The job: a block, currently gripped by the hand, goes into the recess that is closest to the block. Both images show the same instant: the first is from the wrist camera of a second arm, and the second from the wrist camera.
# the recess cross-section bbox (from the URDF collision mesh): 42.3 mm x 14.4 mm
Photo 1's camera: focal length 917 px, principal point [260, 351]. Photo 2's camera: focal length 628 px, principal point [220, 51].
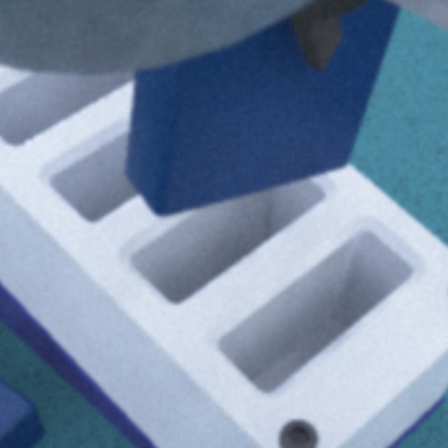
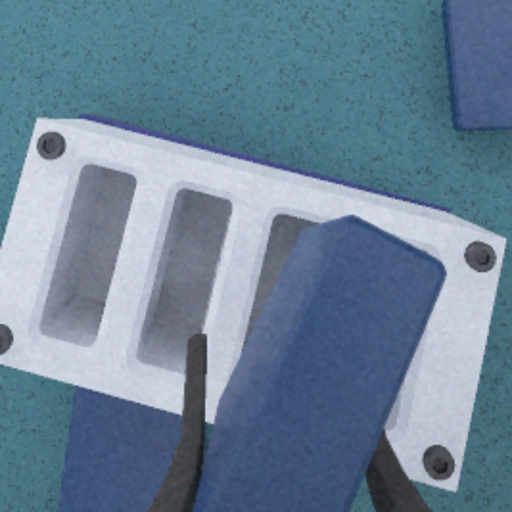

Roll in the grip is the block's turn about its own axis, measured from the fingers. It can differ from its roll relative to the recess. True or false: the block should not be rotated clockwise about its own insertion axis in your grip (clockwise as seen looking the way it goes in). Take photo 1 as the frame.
True
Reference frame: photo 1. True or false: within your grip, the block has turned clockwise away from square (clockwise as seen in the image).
True
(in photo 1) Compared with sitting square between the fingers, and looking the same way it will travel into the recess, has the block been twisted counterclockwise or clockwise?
clockwise
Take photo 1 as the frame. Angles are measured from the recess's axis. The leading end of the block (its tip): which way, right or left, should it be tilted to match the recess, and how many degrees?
Right, 3°
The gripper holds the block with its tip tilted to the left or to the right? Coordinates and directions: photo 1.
The tip is tilted to the left.
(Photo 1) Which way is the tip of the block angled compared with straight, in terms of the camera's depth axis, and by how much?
Toward the camera, 10°
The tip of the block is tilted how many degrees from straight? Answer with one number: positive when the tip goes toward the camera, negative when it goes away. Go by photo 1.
+10°
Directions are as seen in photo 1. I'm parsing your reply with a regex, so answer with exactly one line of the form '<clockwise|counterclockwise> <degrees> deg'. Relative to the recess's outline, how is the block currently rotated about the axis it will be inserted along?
clockwise 14 deg
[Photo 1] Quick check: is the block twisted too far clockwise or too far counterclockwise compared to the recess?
clockwise
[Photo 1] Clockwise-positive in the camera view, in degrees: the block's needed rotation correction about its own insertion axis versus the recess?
-14°
